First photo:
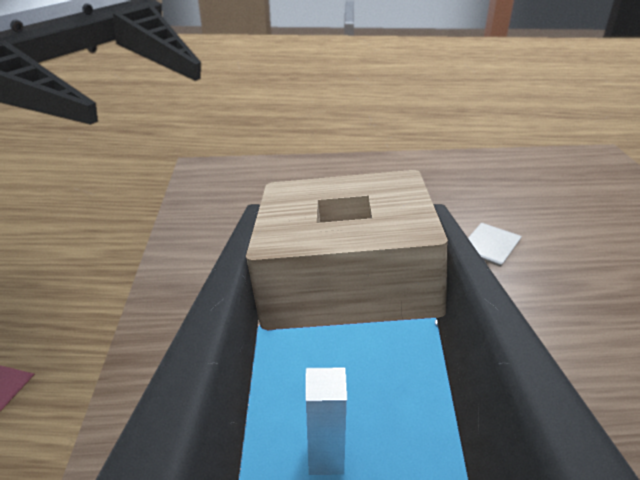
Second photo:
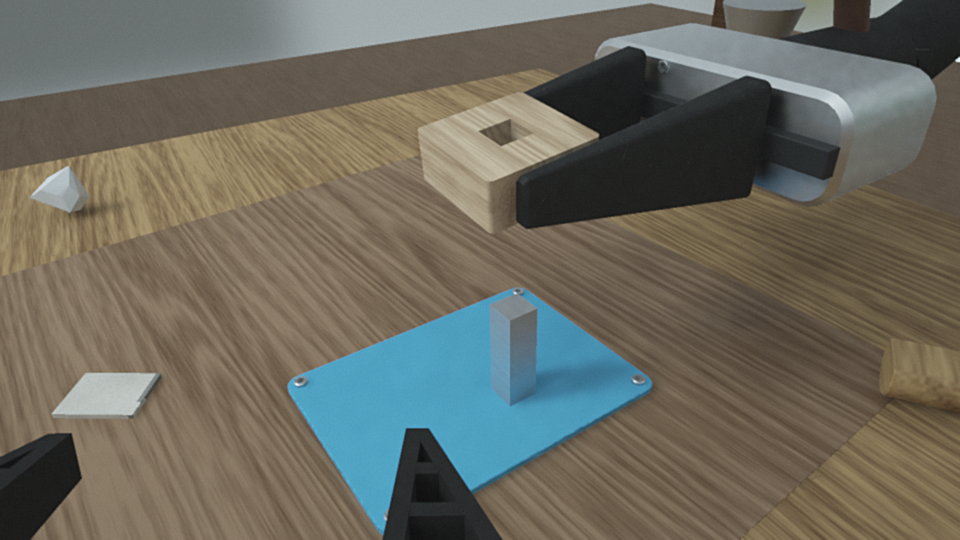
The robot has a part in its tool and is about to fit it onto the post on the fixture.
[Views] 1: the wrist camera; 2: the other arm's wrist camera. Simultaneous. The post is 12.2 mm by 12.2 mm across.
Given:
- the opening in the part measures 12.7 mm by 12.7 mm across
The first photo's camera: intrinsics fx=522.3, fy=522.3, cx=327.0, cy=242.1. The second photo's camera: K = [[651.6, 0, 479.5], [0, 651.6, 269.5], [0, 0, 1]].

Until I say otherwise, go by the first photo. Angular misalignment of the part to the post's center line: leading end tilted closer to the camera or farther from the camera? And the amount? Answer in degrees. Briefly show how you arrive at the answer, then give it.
If it were straight, the part would be seen about 51° from end-on
It's seen about 58° from end-on
Its top leans 58 - 51 = 7° farther from the camera, so its leading end points closer to the camera
Answer: closer, 7°
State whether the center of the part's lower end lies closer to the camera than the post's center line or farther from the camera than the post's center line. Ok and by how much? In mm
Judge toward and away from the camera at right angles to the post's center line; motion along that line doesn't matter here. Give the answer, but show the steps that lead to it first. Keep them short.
The first photo: leading end at [349, 274], post at [325, 383]
The second photo: leading end at [508, 182], post at [513, 306]
Let g be the gap along the axis, d the offset away from the first photo's camera, and s the offset to the right in the first photo
s ≈ 6.2 mm
In the first photo it looks 26.9 mm out along the axis: 0.63 g + 0.77 d - 0.02 s = 26.9
In the second photo it looks 40.6 mm out along the axis: 0.82 g - 0.32 d + 0.47 s = 40.6
Solving: g = 45.2 mm, d = -1.9 mm
Answer: closer, 1.9 mm
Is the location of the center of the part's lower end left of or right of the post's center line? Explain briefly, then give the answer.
Leading end at [349, 274], post at [325, 383]
Gap along the axis ≈ 45.0 mm
Pushed straight on, it lands at [346, 389]
Its miss has a component of 20.2 px right
Scale that way ≈ 3.27 px/mm
Offset = 20.2 / 3.27 = 6.2 mm
Answer: right
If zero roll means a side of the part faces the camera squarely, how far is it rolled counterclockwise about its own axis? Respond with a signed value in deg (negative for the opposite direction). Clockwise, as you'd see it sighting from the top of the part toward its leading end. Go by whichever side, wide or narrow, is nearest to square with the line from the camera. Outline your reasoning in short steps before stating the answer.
Across its leading end, its midline runs from [268, 280] to [431, 267]
Square to the camera, that would run from [268, 281] to [431, 266]
So it's rolled about 1° clockwise
Answer: -1
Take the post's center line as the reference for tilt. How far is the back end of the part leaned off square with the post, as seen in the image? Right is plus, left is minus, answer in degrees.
-6°
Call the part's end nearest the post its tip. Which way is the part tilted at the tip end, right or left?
Right
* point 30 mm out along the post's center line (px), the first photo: [325, 311]
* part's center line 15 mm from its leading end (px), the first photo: [344, 221]
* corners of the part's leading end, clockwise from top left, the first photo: [276, 241], [419, 229], [447, 317], [259, 331]
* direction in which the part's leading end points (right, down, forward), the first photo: [0.10, 0.87, 0.48]
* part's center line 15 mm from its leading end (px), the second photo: [506, 142]
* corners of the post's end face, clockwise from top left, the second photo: [489, 304], [516, 293], [537, 308], [510, 320]
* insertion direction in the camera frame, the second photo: [0.02, 0.85, 0.52]
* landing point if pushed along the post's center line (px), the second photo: [508, 296]
